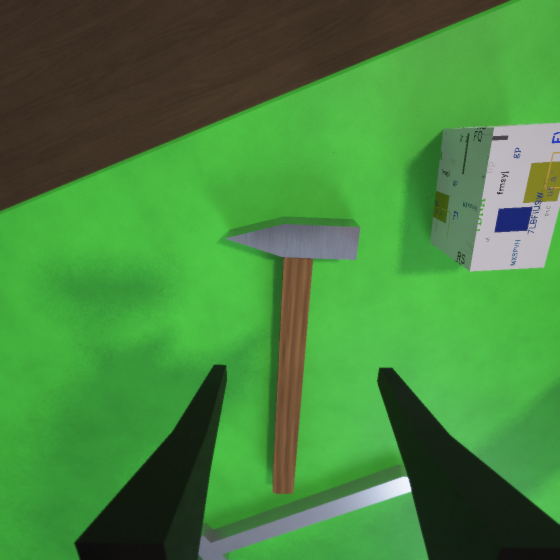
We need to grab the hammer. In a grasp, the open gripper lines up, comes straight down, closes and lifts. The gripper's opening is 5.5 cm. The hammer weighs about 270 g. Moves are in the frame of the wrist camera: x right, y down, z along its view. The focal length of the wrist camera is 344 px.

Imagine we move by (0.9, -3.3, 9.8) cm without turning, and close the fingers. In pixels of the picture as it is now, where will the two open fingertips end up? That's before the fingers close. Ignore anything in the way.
(263, 280) and (348, 282)

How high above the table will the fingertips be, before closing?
2.1 cm

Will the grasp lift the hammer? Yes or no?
No

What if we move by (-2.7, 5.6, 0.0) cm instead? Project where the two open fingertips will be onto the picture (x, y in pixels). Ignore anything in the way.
(153, 526) and (305, 528)

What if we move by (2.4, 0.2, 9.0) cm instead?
(287, 336) and (375, 337)

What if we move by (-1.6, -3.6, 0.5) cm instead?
(185, 273) and (331, 276)

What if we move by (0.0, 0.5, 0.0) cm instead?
(226, 386) and (378, 388)
